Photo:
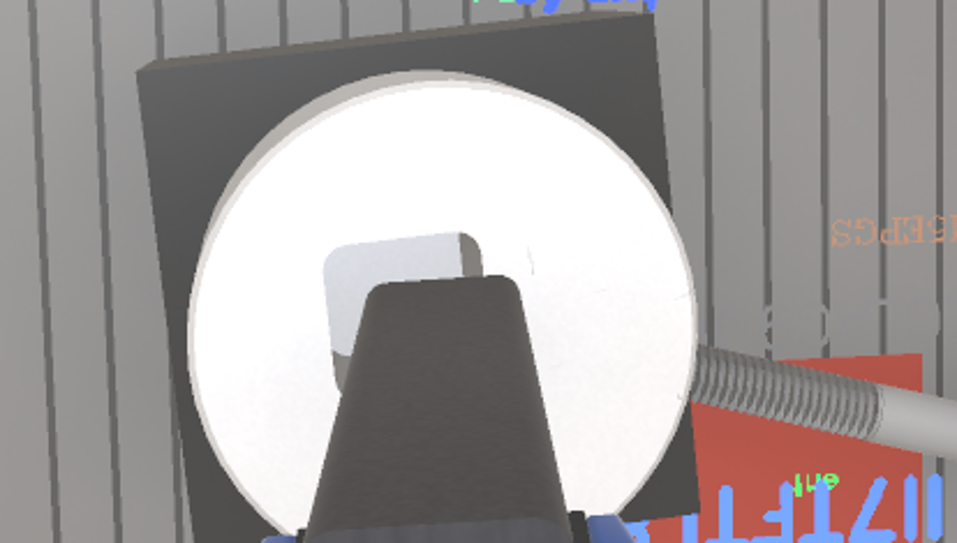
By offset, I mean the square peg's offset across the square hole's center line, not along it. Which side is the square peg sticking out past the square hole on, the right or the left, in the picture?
right
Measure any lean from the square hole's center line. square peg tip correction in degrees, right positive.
-7
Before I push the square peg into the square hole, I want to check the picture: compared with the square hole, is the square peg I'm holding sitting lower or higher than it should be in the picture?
lower
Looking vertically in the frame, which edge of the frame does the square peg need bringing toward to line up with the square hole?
The top edge
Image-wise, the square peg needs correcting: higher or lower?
Higher
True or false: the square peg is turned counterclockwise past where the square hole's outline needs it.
False
